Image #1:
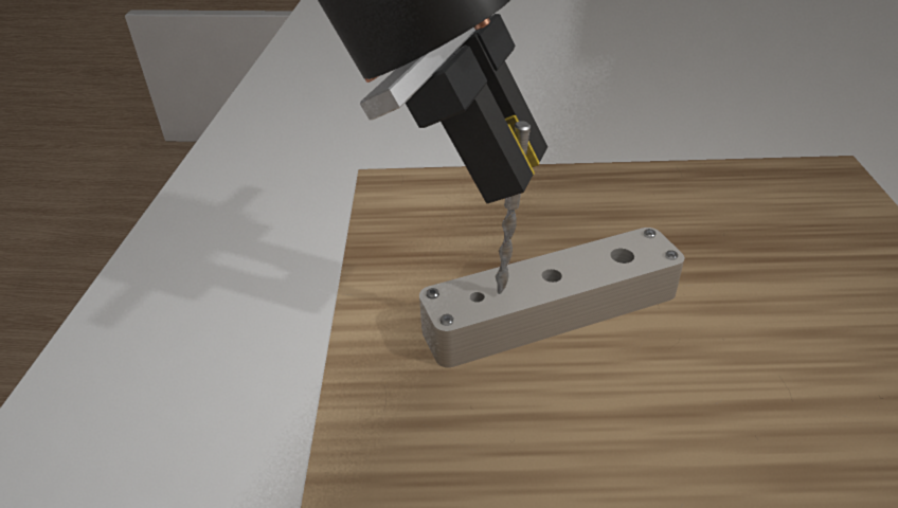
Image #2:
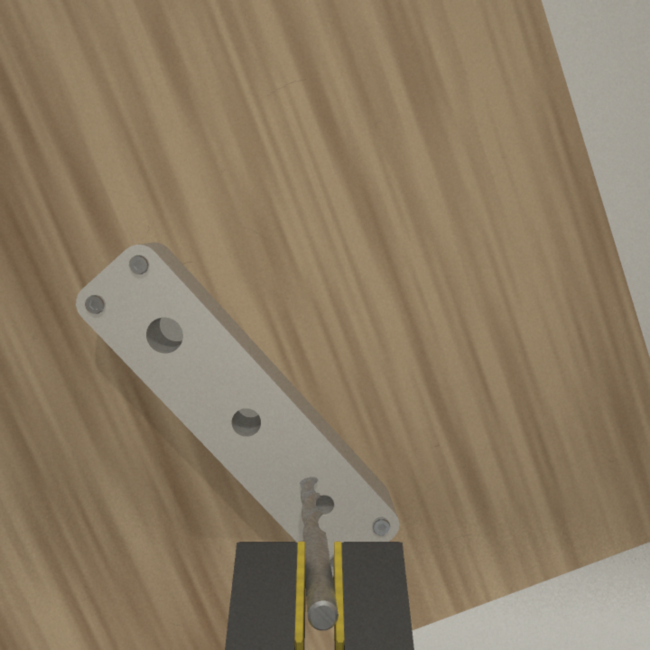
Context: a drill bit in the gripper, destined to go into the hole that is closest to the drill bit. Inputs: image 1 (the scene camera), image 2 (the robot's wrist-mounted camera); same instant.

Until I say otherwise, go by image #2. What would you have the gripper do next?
Tilt the drill bit's back end 5° to the far side, pivoting on its leading end. Shift the drill bit 4 mm right and 9 mm to the far side. Then slide it straight in.
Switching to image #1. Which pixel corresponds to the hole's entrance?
(476, 296)
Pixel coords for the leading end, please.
(500, 289)
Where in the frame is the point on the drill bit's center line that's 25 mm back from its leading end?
(506, 242)
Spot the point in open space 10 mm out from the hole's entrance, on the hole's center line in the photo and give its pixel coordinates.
(476, 278)
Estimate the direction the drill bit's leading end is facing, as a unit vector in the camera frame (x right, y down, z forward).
[-0.05, 0.75, 0.66]
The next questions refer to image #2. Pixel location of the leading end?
(309, 481)
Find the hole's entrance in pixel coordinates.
(323, 505)
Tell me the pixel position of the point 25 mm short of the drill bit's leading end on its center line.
(312, 512)
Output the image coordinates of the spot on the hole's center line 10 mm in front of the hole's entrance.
(325, 520)
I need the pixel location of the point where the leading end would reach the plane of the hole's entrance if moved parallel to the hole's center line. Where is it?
(308, 478)
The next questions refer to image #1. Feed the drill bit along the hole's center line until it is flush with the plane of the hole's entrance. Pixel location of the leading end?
(500, 294)
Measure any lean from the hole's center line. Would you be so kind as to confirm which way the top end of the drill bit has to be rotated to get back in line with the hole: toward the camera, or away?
Away
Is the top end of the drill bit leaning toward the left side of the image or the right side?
Right side
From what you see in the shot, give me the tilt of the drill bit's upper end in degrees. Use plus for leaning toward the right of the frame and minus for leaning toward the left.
4°
